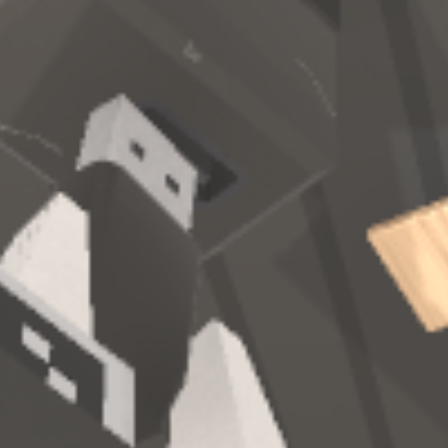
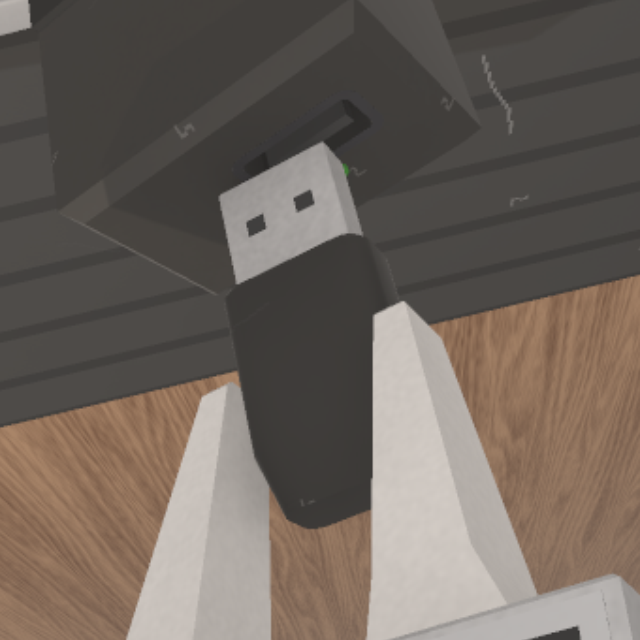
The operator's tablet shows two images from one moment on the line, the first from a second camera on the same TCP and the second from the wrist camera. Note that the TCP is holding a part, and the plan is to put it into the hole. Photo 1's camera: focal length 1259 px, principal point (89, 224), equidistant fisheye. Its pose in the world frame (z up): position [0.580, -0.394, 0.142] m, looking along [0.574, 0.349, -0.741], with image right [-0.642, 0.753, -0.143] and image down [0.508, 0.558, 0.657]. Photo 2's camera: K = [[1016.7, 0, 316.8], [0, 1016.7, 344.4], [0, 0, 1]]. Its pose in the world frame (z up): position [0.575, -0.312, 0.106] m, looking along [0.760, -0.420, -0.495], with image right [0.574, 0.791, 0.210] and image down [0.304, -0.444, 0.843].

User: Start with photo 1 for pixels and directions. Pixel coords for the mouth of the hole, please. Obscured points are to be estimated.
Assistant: (178, 155)

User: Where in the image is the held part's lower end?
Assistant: (144, 142)

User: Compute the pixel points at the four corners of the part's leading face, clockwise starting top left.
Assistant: (88, 113), (122, 91), (198, 170), (164, 190)

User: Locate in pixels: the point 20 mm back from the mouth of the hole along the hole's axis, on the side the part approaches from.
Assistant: (158, 291)

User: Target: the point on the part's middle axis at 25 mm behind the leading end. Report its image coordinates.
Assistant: (110, 318)

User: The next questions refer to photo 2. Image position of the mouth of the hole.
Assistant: (307, 145)

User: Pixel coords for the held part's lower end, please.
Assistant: (280, 178)

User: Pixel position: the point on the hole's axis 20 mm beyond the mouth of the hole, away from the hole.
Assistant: (354, 316)

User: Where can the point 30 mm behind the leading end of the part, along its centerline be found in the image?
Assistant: (347, 451)

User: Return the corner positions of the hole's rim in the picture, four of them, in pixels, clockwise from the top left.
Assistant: (240, 167), (344, 96), (375, 123), (272, 190)

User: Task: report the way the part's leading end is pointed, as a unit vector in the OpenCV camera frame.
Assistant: [-0.21, -0.85, 0.49]

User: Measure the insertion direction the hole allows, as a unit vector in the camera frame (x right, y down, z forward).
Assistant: [-0.21, -0.84, 0.50]

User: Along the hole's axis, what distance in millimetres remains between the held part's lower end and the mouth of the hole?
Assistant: 1.2 mm

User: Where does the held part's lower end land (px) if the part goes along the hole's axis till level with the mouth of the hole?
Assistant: (277, 169)

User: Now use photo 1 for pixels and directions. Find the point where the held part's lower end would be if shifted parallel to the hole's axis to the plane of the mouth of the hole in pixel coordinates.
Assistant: (145, 135)

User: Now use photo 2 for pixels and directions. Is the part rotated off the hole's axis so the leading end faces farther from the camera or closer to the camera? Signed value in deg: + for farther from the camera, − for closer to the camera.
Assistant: 0

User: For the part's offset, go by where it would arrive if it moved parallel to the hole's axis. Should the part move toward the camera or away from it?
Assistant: toward

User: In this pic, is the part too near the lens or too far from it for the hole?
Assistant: Too far

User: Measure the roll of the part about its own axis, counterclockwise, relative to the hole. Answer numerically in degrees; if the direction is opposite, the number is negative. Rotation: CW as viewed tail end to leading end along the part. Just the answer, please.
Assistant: -8

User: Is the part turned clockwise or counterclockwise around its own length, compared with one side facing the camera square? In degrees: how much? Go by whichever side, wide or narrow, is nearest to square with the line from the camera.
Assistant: Counterclockwise, 21°

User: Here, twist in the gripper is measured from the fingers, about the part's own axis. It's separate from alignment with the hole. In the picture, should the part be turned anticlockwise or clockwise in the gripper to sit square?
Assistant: anticlockwise

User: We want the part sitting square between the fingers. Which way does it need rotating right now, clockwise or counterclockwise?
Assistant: It needs rotating counterclockwise, by 8°.
